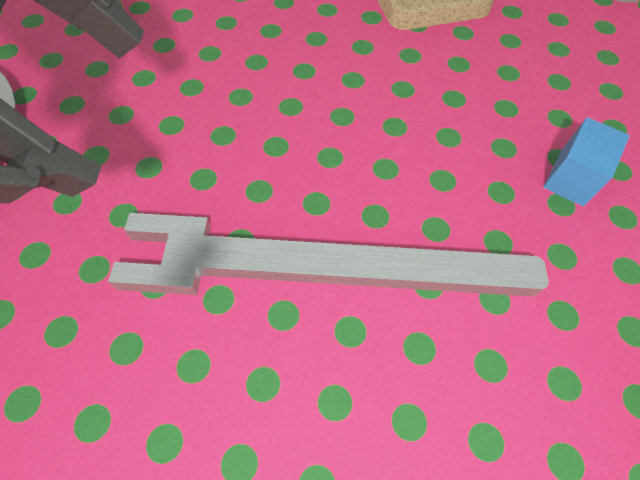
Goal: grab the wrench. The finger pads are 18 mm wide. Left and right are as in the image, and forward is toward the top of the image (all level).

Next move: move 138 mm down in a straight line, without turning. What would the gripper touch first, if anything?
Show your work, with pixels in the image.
Path of the gripper's tip: (111, 106) to (184, 242)
Height above the table: 128 mm to -9 mm
After 109 mm, a finger hits the wrench at (153, 284).
Answer: The wrench
